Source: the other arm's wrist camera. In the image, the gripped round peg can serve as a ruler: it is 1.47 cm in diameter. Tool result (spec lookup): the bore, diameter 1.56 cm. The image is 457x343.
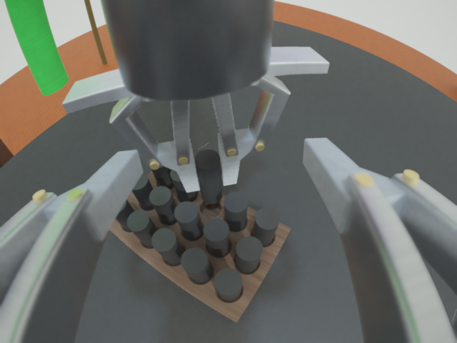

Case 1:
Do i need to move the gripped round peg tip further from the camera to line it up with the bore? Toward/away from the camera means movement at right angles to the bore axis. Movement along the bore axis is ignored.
no
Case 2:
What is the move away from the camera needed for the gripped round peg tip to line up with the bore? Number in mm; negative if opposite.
-3.2
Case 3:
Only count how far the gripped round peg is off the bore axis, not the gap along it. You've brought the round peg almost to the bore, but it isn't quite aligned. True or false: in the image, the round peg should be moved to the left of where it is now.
True
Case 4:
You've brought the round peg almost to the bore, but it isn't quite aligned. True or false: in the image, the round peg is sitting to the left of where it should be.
False
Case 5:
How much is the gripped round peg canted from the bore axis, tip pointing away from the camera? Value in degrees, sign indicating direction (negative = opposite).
+1
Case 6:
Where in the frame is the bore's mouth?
(210, 207)
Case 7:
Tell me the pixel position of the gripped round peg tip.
(211, 194)
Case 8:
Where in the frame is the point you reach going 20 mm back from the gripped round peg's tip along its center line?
(209, 178)
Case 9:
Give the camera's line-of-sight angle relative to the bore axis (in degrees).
30°
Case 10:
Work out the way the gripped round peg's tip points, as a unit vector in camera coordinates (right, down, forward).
[0.01, 0.60, 0.80]
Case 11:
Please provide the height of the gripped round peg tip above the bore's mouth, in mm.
11.0 mm
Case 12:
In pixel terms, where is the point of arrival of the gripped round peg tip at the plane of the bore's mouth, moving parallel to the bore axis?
(213, 202)
